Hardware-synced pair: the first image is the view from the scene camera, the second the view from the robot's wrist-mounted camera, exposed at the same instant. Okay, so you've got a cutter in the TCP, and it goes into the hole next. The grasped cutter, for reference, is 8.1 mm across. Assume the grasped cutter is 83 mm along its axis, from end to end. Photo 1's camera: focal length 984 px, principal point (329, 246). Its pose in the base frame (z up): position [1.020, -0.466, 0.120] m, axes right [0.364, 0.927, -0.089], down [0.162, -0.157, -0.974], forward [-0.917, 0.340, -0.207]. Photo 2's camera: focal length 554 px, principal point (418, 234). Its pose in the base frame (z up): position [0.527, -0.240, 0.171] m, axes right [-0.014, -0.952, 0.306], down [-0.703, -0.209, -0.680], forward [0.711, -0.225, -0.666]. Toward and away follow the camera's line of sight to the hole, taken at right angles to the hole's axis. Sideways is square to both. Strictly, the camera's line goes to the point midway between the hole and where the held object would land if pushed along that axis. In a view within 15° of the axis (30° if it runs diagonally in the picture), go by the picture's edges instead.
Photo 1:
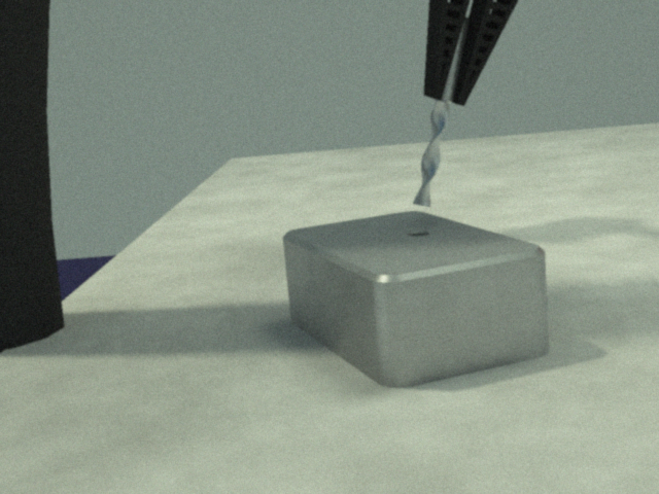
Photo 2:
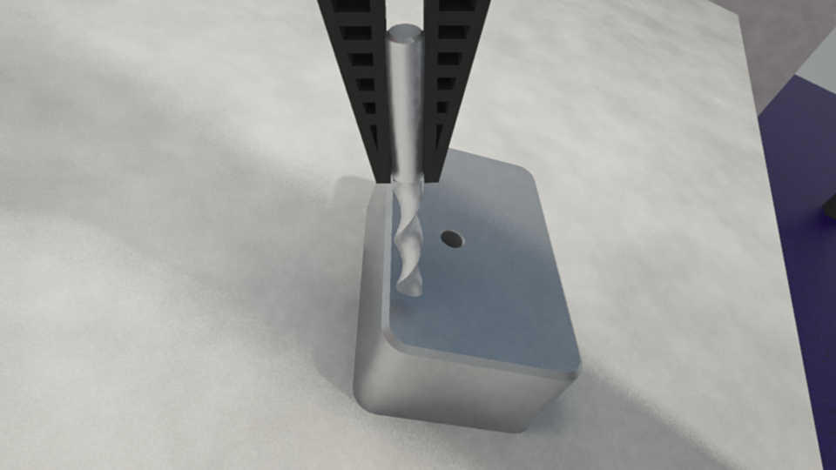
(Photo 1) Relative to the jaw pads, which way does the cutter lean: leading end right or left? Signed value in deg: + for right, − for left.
0

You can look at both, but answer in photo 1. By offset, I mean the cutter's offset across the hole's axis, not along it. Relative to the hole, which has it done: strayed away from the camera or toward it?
away

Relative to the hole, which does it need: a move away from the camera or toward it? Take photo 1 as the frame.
toward

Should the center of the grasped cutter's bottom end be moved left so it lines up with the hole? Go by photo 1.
yes

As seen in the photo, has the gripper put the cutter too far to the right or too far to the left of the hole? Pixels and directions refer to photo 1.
It has put it too far to the right.

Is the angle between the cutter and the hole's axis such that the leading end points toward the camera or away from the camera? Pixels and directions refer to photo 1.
toward

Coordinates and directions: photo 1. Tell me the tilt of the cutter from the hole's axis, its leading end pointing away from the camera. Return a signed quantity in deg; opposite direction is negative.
-9

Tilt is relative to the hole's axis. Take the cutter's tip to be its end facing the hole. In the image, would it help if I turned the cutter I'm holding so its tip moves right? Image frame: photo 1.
Yes

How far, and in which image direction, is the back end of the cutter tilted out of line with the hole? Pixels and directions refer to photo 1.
16° to the right

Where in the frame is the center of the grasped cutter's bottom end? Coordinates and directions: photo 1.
(421, 205)

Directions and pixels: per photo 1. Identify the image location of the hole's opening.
(419, 233)

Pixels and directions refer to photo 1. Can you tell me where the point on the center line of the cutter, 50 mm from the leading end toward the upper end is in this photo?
(444, 92)

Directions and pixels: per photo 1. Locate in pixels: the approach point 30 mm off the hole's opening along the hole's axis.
(413, 159)

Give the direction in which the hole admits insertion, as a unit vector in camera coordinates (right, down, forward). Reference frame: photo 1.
[0.09, 0.97, 0.21]

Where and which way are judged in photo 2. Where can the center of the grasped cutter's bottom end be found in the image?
(409, 290)

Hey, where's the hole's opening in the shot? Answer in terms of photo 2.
(452, 238)

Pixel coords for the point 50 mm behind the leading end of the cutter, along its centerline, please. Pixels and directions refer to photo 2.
(407, 161)

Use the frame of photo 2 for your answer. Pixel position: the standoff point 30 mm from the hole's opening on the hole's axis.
(484, 176)

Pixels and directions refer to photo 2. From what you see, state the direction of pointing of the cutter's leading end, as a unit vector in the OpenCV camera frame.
[0.00, 0.70, 0.71]

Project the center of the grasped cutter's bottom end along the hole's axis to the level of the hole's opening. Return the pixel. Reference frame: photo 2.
(404, 300)

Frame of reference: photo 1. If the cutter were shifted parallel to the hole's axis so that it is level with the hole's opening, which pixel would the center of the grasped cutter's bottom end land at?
(422, 216)
